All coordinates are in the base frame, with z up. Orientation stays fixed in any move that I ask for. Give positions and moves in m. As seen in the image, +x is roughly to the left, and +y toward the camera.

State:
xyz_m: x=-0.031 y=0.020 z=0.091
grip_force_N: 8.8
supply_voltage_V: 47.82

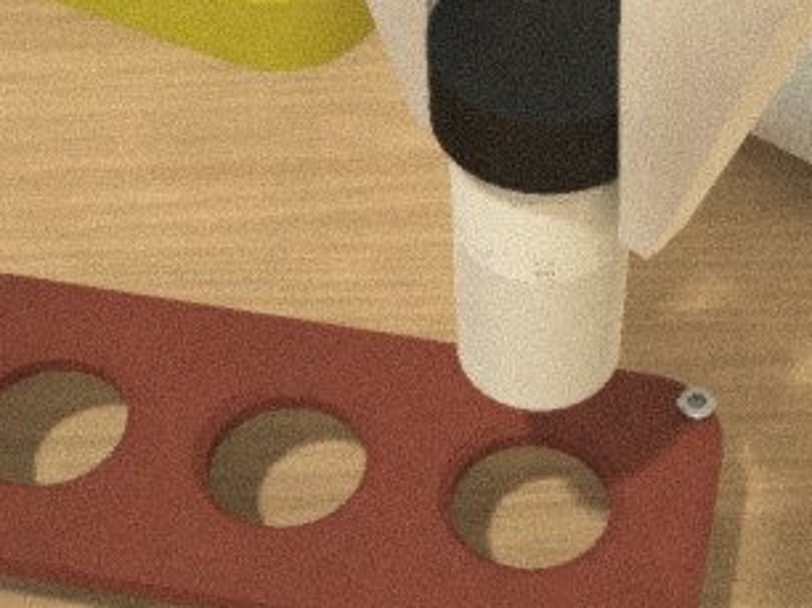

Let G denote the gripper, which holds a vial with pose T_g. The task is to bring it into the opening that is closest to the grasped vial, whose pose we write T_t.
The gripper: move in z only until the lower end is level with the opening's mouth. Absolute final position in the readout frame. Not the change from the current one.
x=-0.031 y=0.020 z=0.057

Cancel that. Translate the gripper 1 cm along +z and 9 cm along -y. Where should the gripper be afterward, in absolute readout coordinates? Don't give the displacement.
x=-0.031 y=-0.070 z=0.101
